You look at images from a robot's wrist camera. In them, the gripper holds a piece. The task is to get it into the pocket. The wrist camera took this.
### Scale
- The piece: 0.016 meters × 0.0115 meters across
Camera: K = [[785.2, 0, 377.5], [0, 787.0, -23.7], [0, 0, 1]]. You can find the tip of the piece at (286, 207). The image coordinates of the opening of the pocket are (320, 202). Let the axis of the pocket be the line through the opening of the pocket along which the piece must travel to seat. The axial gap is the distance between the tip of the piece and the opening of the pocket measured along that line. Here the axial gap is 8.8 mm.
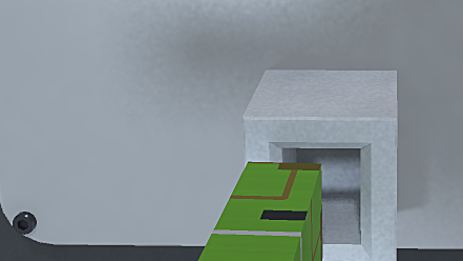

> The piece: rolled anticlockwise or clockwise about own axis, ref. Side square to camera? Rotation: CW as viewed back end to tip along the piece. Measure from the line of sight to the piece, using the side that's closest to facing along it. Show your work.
Across its tip, its midline runs from (254, 206) to (318, 208)
Square to the camera, that would run from (256, 197) to (316, 218)
So it's rolled about 19° anticlockwise
Answer: Anticlockwise
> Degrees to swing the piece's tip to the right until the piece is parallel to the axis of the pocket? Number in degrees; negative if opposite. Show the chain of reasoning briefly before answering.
Tip at (286, 207)
10 mm back along its center line: (274, 241)
If it were straight, that would be at (277, 241)
The difference has a component of 2.4 px to the left
At about 6.87 px/mm, that's 2.4 / 6.87 = 0.3 mm
Its back end leans asin(0.3 / 10) = 2° that way, so its tip points to the right
Answer: -2
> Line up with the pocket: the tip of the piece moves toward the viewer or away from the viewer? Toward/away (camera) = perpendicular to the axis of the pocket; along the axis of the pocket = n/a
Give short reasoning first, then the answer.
Tip at (286, 207), pocket at (320, 202)
Gap along the axis ≈ 8.8 mm
Pushed straight in, it lands at (293, 182)
Its miss has a component of 13.3 px toward the viewer
Scale that way ≈ 5.45 px/mm
Offset = 13.3 / 5.45 = 2.4 mm
Answer: Away
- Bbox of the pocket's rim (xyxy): [280, 152, 360, 250]
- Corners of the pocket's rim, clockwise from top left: (280, 152), (360, 153), (360, 250), (282, 249)
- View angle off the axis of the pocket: 28°
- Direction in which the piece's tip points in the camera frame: [0.06, -0.20, 0.98]
